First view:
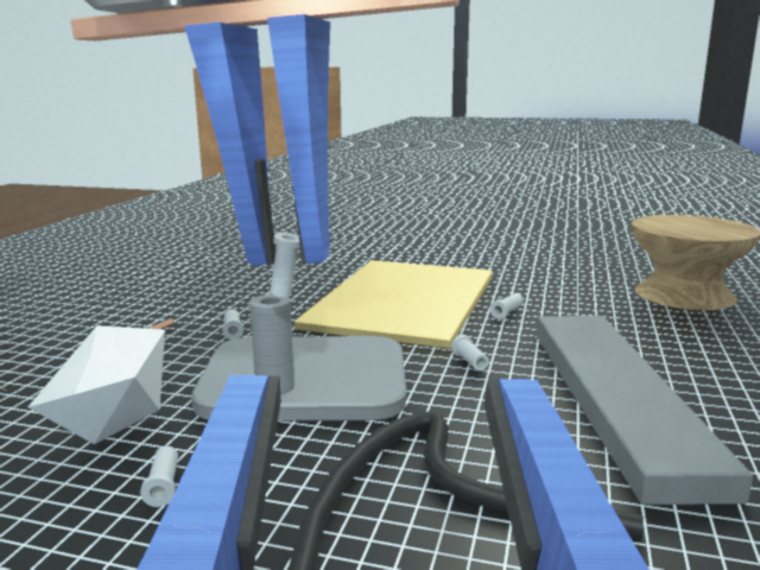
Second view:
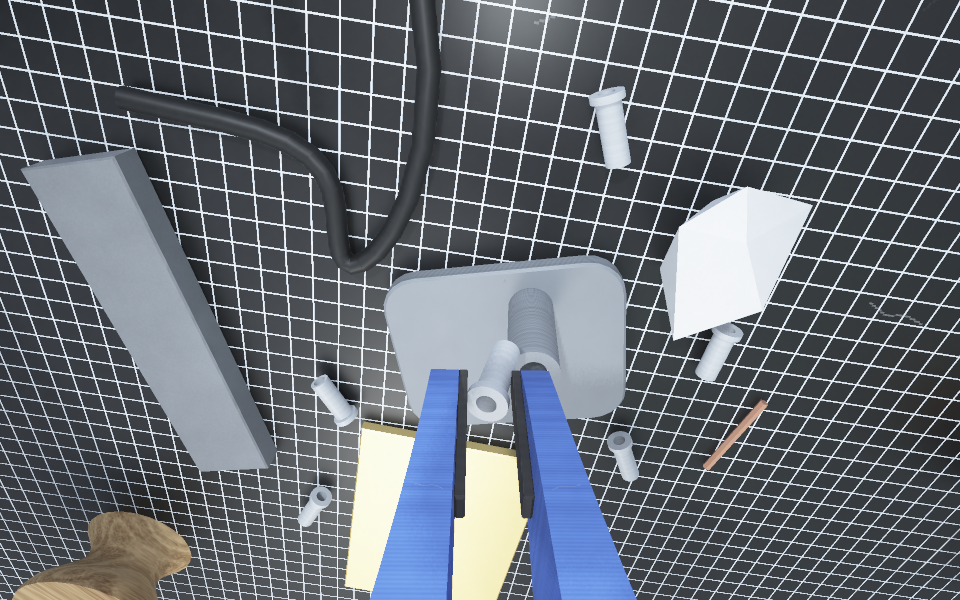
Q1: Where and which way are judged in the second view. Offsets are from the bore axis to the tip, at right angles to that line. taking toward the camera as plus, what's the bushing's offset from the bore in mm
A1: +12.2 mm
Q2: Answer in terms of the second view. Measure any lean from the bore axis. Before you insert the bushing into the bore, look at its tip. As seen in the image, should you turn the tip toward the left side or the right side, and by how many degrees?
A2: The left side, 11 degrees
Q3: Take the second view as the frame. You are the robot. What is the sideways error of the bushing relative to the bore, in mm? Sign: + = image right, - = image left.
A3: -6.8 mm
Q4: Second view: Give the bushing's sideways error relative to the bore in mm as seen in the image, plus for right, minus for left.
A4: -6.8 mm
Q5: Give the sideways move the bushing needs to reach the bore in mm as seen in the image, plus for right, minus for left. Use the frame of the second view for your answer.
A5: +6.8 mm
